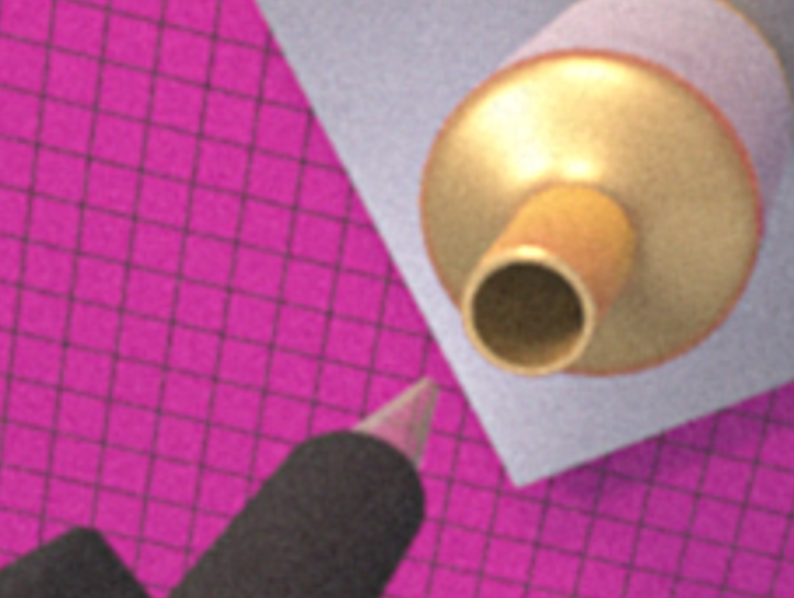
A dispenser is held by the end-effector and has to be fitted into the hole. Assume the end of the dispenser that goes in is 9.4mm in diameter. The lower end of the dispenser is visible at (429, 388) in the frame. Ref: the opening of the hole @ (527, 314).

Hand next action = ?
Swing the dispenser's rear end 3 degrees left and 3 degrees toward the bottom of the picture, pivoting on its leading end. Shift the dispenser 2.1 mm right and 4.2 mm toward the bottom of the picture. Then guide it straight in.
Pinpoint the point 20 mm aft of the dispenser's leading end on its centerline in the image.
(372, 467)
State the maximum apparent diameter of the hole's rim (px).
117 px
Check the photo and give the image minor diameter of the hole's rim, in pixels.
106 px
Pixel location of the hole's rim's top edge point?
(523, 260)
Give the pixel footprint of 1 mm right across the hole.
8.5
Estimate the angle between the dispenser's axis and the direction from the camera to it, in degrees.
24 degrees
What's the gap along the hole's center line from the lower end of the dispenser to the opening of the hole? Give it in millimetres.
31.9 mm
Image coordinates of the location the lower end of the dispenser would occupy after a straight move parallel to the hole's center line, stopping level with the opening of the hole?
(507, 280)
